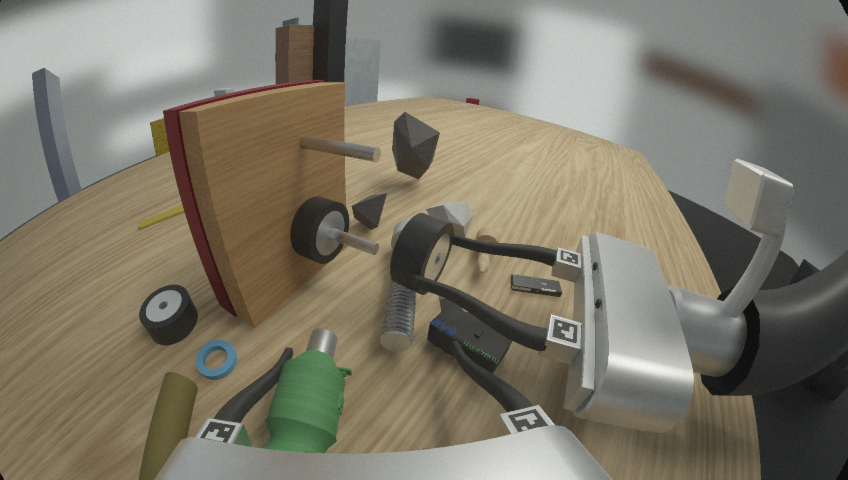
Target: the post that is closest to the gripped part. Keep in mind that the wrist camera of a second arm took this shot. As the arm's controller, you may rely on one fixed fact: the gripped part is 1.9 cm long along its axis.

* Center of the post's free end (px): (375,249)
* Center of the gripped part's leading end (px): (409,248)
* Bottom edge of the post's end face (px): (373,255)
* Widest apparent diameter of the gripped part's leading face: 74 px
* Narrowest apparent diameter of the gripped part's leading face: 28 px
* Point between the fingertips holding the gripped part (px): (430,256)
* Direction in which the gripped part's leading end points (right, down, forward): [-0.87, -0.34, 0.35]
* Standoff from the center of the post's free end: 24 mm
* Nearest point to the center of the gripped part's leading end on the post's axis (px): (408,260)
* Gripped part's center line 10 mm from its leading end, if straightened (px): (424,252)
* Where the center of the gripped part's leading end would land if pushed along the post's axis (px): (376,237)
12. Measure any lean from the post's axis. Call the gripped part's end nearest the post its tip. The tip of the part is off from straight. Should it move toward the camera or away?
toward
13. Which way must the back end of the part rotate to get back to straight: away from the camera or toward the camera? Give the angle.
Away from the camera, 3°
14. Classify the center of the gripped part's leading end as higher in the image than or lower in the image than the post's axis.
Higher
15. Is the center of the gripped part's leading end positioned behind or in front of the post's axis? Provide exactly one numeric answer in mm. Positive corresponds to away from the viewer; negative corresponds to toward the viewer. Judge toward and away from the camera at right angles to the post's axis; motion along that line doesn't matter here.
-5
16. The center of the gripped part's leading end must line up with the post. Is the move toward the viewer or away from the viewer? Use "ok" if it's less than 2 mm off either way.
Away
